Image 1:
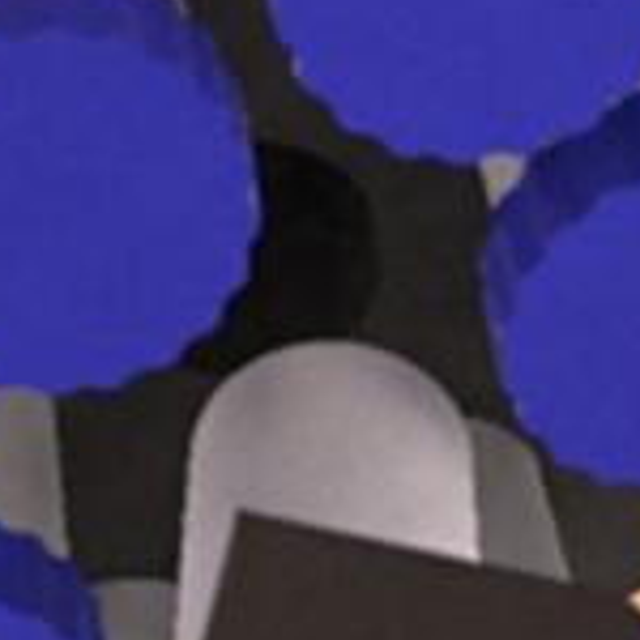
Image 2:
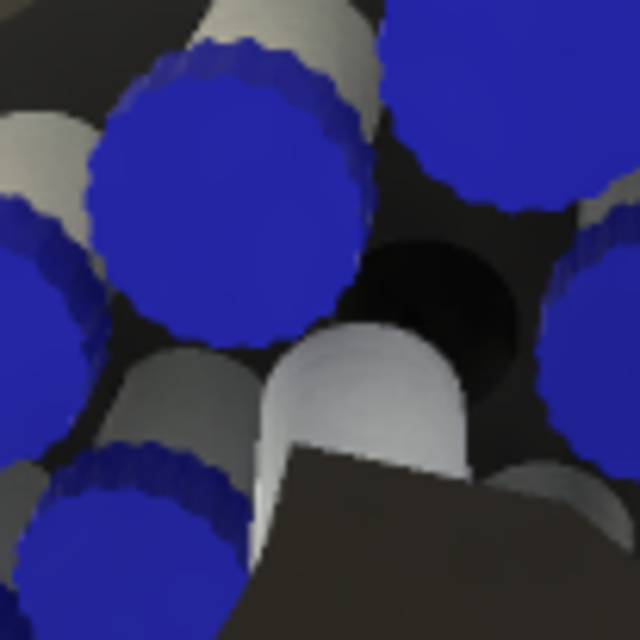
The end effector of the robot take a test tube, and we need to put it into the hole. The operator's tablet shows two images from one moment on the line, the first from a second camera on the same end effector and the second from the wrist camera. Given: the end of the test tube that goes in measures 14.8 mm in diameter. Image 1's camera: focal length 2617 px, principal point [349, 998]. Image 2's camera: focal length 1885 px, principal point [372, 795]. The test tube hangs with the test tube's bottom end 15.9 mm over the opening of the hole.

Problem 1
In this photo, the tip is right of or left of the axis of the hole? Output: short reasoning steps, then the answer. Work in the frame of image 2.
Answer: Tip at [363, 405], hole at [424, 329]
Gap along the axis ≈ 15.9 mm
Pushed straight in, it lands at [390, 308]
Its miss has a component of 38.2 px left
Scale that way ≈ 12.48 px/mm
Offset = 38.2 / 12.48 = 3.1 mm
Answer: left
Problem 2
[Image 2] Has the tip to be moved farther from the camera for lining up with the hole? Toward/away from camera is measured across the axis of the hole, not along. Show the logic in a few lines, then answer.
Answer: Image 2: tip at [363, 405], hole at [424, 329]
Image 1: tip at [331, 456], hole at [248, 264]
Let g be the gap along the axis, d the offset away from image 2's camera, and s the offset to the right in image 2
s ≈ -3.1 mm
In image 2 it looks 6.3 mm out along the axis: 0.45 g + 0.89 d + 0.02 s = 6.3
In image 1 it looks 10.4 mm out along the axis: 0.56 g - 0.78 d - 0.28 s = 10.4
Solving: g = 15.8 mm, d = -0.9 mm
Answer: yes
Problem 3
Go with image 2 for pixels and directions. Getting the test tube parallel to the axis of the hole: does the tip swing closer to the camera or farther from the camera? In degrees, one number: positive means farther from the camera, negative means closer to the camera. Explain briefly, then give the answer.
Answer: If it were straight, the test tube would be seen about 30° from end-on
It's seen about 33° from end-on
Its tail end leans 33 - 30 = 3° farther from the camera, so its tip points closer to the camera
Answer: 3
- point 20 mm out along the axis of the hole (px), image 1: [287, 485]
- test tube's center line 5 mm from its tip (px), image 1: [330, 510]
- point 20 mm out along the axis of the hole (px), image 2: [393, 454]
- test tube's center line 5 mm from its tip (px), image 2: [362, 443]
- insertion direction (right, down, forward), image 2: [0.13, -0.64, 0.76]
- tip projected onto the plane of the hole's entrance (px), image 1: [297, 284]
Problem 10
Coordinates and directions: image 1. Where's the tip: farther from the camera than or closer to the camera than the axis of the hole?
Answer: farther
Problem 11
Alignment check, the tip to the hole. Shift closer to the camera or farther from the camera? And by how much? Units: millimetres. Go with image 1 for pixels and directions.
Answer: closer, 2.0 mm
